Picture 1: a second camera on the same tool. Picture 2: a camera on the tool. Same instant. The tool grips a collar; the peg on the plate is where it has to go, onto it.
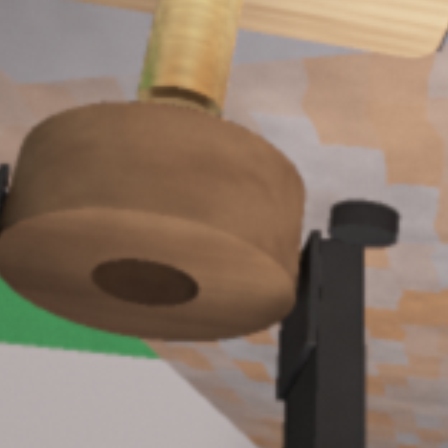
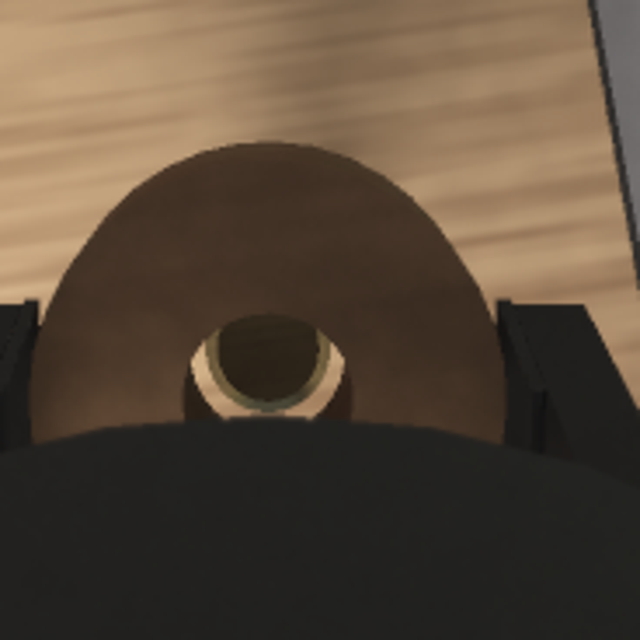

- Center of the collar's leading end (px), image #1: (164, 182)
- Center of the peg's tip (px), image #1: (177, 113)
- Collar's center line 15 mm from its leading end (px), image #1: (145, 281)
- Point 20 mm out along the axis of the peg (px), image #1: (151, 246)
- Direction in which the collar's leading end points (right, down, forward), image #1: [0.08, -0.84, 0.54]
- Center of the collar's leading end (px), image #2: (267, 355)
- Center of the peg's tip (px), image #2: (268, 348)
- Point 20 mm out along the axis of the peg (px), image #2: (267, 364)
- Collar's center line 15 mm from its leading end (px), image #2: (267, 398)
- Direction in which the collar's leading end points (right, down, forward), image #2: [0.00, -0.02, 1.00]
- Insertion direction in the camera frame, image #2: [0.00, 0.14, 0.99]
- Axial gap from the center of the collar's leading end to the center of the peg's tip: 11 mm
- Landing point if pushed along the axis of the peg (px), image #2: (267, 347)
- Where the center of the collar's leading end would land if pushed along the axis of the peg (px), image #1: (177, 113)
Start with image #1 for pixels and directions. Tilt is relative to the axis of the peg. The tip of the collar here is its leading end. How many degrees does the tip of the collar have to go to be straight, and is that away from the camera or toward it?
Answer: 9°, toward the camera
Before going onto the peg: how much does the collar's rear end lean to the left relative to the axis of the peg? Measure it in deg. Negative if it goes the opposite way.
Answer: -1
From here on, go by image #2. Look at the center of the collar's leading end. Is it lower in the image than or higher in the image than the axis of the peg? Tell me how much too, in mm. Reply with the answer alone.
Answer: 0 mm
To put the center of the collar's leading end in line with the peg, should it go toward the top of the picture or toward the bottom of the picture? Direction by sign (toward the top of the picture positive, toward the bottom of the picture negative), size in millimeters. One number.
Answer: 0
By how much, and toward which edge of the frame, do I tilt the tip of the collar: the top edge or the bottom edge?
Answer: 9° toward the bottom edge
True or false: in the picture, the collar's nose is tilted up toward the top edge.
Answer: True
